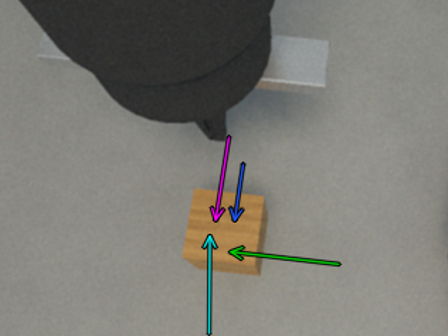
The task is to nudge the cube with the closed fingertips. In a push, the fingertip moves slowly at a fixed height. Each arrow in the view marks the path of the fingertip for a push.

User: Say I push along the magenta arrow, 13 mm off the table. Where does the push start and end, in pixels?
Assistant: From [228, 137] to [215, 219]

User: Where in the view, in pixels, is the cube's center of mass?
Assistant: [229, 235]

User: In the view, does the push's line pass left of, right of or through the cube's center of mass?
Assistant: Left of it

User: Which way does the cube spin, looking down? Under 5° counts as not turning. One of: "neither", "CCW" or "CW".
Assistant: CCW
